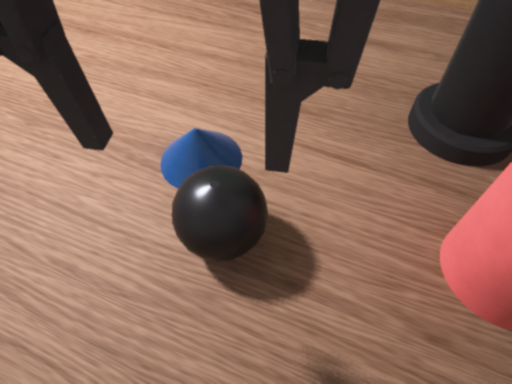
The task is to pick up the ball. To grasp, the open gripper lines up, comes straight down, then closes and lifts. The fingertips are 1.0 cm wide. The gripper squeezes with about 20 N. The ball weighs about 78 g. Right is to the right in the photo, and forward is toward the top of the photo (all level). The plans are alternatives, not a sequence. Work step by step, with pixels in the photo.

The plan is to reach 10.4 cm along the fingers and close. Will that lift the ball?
Open fingertips: (166, 253) and (265, 268)
Their height above the table: 2.0 cm
Way in: clear.
The fingers overlap it by 3.1 cm from their tips.
They only catch its edge, so the first finger pushes it aside.
Answer: No

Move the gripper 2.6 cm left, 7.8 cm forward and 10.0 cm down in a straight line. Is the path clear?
Path of the gripper's tip: (185, 150) to (187, 163)
Height above the table: 12.4 cm to 2.5 cm
After 8.8 cm, a finger hits the ball at (235, 173).
Answer: No.
